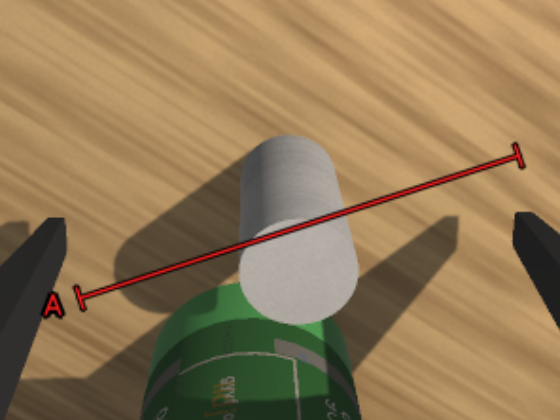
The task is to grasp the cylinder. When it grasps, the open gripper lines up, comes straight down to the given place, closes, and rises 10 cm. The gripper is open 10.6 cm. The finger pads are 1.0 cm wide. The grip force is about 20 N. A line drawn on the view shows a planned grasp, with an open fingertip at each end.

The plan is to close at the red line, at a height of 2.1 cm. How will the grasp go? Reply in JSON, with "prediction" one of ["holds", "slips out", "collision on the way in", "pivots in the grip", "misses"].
{"prediction": "holds"}
